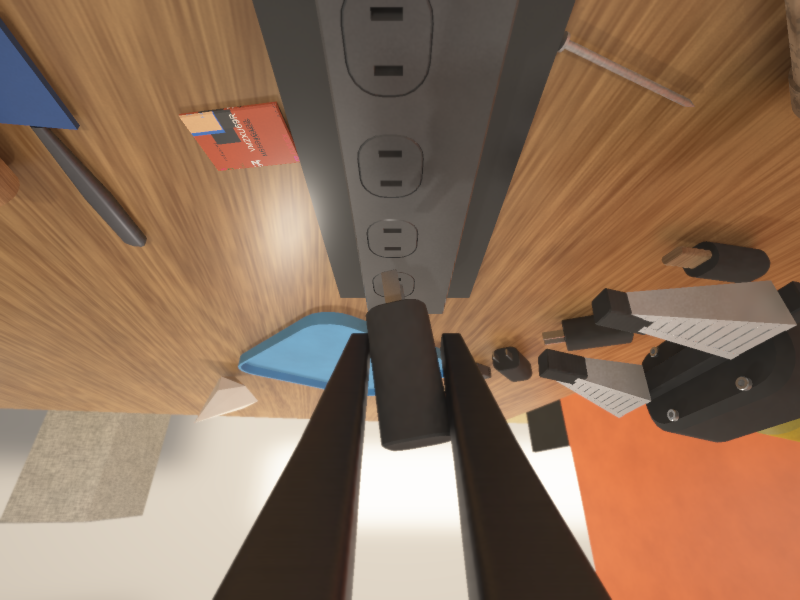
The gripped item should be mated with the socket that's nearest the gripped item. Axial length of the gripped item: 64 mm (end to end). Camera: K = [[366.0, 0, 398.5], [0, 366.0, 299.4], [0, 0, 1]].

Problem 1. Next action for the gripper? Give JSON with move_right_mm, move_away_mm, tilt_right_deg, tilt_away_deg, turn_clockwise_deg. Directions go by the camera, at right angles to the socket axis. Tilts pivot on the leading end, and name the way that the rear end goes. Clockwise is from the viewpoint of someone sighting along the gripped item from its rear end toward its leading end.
{"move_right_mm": 0.0, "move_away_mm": -0.6, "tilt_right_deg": -9, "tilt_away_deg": 0, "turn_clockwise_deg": 11}
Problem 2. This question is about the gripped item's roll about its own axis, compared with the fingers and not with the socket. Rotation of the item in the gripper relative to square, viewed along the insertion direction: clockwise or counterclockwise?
Counterclockwise
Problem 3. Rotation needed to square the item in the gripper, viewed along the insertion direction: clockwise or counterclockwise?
Clockwise
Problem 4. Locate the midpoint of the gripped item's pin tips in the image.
(392, 278)
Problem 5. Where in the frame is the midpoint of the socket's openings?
(392, 240)
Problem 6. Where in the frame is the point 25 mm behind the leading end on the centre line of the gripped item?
(401, 335)
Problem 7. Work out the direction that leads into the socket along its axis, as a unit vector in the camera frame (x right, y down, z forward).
[0.00, -0.88, 0.47]
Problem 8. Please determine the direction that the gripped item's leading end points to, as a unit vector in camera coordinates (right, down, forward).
[-0.15, -0.87, 0.46]
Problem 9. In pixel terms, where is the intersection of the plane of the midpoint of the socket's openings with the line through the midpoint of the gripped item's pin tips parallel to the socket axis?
(392, 241)
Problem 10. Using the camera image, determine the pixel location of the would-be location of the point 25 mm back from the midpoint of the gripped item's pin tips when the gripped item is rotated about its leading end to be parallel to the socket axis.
(391, 335)
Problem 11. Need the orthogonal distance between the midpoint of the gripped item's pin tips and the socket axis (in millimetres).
0.6
